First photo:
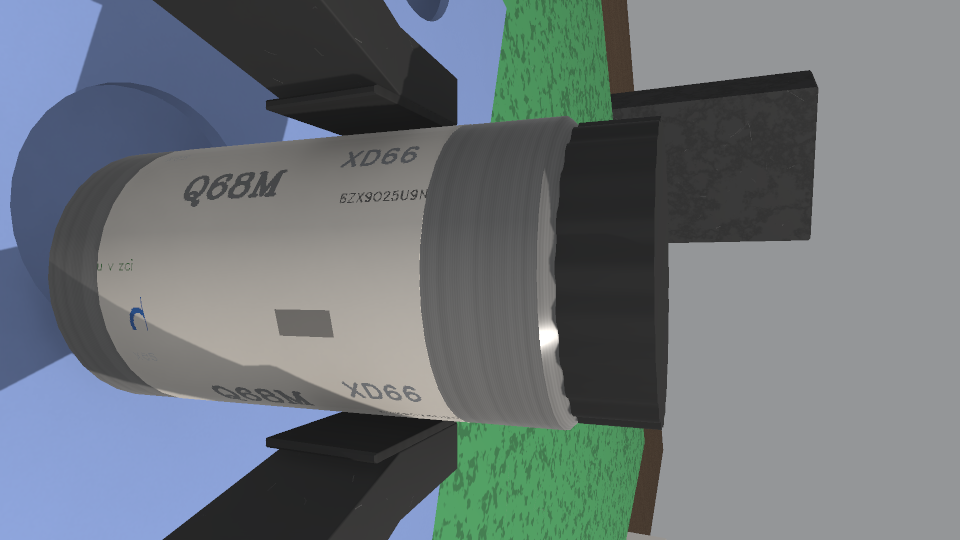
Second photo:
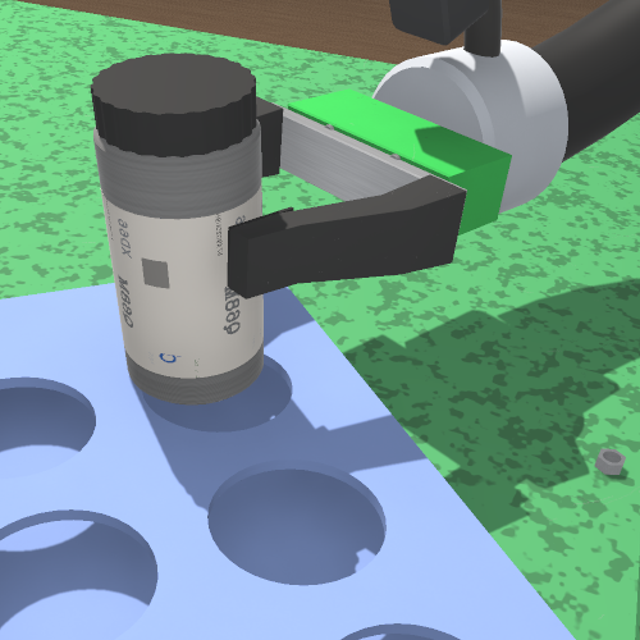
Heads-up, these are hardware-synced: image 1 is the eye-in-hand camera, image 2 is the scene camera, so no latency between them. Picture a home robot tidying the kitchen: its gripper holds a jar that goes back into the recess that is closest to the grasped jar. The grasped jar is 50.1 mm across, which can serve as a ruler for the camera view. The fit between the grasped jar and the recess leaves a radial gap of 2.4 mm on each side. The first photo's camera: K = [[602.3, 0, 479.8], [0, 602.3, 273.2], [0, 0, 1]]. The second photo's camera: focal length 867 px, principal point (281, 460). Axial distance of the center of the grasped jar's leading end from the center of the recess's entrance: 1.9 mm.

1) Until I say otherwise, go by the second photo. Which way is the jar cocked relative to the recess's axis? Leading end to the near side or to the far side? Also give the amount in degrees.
2.8° to the far side
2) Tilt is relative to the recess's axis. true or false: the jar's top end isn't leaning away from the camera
true
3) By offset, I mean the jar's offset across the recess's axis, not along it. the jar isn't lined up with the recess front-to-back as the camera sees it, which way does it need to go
forward, toward the camera
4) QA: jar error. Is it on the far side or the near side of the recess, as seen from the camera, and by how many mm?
Far side, 10 mm
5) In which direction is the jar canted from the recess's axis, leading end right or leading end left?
Right
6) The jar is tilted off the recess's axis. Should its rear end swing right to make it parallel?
Yes
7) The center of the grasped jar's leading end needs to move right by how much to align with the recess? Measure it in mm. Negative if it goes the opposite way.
8
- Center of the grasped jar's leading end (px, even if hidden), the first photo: (160, 274)
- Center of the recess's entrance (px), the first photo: (153, 215)
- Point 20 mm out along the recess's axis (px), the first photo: (223, 211)
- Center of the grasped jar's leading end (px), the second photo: (196, 365)
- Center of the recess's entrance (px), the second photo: (217, 385)
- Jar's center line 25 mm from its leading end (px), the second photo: (191, 307)
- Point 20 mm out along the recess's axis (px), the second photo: (218, 338)
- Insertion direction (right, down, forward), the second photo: [-0.06, 0.76, 0.65]
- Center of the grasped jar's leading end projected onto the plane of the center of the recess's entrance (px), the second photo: (196, 369)
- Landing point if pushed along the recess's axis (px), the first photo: (154, 274)
